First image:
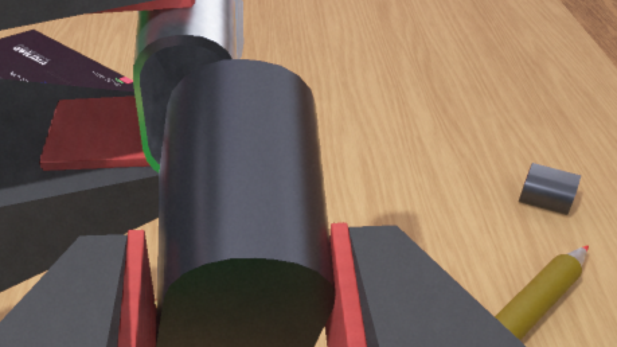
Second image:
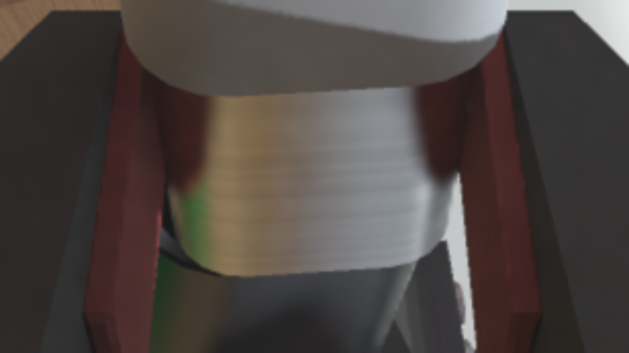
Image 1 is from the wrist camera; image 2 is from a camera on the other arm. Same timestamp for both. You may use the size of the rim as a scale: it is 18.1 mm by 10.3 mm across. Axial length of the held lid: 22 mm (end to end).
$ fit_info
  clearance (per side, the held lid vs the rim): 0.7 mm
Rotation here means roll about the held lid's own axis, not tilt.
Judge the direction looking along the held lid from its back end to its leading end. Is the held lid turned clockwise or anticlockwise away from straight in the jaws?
Clockwise

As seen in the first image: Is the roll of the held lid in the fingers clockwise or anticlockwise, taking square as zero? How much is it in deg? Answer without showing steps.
10° clockwise

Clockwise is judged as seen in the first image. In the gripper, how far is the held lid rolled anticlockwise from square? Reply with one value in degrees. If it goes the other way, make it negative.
-10

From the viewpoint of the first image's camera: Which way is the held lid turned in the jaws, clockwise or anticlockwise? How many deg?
10° clockwise
